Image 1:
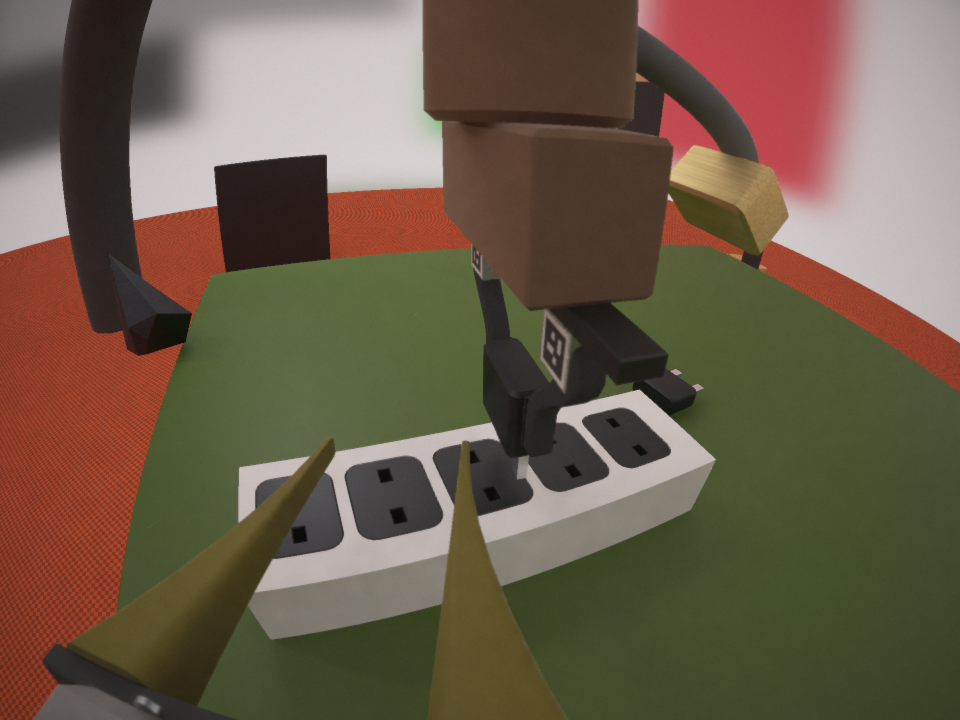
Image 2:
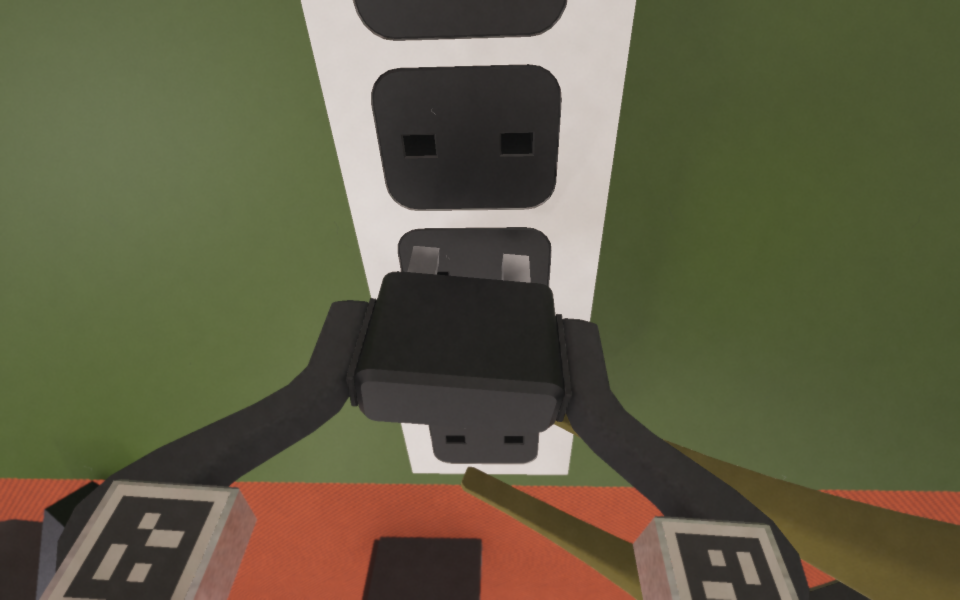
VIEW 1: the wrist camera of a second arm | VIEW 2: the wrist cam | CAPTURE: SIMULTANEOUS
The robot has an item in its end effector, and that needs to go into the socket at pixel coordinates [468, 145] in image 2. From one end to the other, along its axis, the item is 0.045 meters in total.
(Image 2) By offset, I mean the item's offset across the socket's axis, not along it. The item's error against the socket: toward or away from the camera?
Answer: Away

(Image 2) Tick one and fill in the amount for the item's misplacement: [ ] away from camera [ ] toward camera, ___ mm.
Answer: Away from camera, 25 mm

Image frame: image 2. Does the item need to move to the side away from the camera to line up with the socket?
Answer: No

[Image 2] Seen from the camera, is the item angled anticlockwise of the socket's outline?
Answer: No

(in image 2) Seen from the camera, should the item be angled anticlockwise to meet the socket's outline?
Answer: Yes

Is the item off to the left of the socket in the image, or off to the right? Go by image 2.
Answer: It's off to the right.

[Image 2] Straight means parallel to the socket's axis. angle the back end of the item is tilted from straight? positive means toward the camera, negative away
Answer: -4°

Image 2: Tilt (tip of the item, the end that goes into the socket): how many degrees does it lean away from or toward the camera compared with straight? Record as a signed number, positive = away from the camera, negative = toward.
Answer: -4°
